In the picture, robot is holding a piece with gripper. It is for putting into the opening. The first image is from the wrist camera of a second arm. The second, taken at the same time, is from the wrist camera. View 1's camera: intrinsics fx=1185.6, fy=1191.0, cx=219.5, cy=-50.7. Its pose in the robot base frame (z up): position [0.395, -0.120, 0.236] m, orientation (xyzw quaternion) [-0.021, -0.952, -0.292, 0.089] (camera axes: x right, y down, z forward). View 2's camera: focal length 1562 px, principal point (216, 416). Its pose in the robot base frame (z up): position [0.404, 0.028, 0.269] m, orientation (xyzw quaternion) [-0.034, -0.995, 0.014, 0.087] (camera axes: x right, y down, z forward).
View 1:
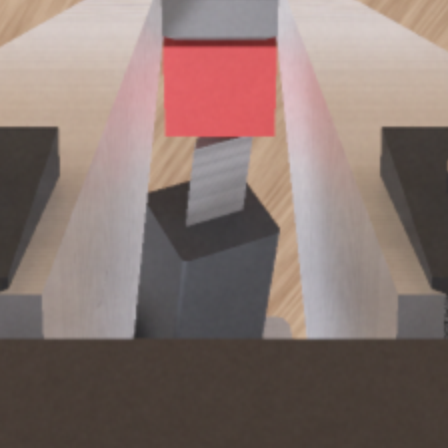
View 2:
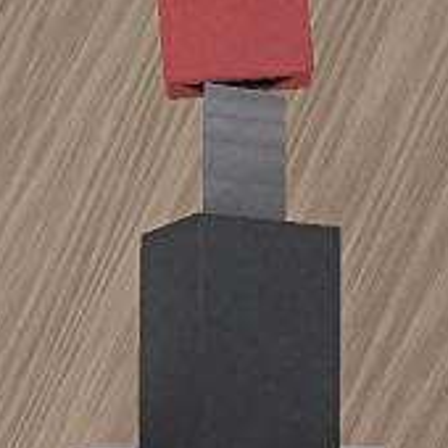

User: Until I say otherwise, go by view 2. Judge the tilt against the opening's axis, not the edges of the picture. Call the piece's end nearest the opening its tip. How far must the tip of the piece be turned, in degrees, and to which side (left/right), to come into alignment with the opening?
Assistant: 5 degrees, left
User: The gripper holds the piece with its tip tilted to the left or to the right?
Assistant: The tip is tilted to the right.
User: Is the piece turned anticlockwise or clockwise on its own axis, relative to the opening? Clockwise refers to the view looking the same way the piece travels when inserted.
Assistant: Clockwise
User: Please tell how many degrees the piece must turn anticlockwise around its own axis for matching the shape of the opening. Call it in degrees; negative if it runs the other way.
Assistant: 27
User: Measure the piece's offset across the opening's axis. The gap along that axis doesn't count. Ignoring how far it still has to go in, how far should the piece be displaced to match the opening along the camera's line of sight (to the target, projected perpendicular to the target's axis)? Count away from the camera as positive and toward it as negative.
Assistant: +1.6 mm
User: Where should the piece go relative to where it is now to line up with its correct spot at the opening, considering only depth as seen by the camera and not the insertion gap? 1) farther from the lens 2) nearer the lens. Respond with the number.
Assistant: 1
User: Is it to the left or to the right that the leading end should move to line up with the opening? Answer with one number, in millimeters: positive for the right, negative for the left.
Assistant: -0.1
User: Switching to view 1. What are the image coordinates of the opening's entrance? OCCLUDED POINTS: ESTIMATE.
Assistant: (220, 123)
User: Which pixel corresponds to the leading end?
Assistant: (220, 137)
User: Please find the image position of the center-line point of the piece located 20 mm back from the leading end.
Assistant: (207, 242)
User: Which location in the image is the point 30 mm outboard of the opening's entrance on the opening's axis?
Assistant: (220, 281)
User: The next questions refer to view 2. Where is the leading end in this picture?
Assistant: (240, 91)
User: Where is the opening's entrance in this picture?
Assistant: (239, 85)
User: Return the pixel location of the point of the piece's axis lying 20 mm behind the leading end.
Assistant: (238, 291)
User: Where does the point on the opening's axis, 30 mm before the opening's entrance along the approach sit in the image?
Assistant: (264, 381)
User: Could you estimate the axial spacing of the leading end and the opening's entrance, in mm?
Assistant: 1.1
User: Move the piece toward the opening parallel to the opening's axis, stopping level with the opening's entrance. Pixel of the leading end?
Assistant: (239, 80)
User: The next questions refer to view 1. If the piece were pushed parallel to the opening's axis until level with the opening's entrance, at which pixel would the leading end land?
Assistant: (220, 130)
